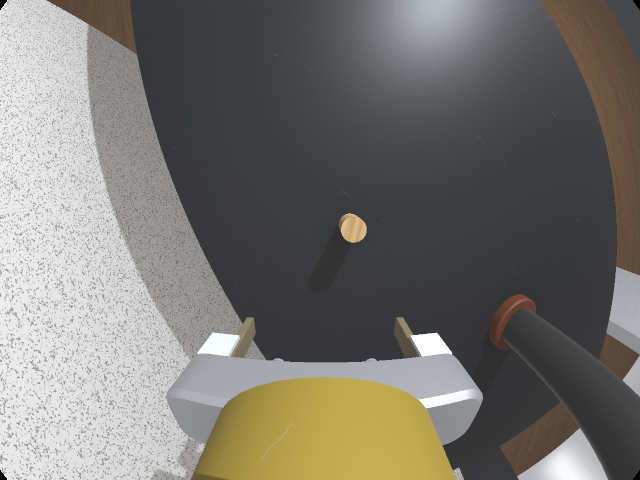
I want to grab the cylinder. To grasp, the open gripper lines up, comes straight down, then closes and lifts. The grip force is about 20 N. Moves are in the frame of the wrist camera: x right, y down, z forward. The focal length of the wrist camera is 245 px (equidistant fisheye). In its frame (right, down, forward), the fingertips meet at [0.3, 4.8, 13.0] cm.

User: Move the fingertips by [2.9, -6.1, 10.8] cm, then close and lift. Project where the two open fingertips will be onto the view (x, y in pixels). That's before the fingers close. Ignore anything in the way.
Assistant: [312, 226] and [391, 226]

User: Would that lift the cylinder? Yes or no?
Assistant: Yes

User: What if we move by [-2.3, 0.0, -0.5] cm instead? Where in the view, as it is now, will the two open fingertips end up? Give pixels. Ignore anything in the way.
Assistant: [215, 324] and [356, 330]

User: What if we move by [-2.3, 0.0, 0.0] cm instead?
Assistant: [217, 322] and [353, 327]
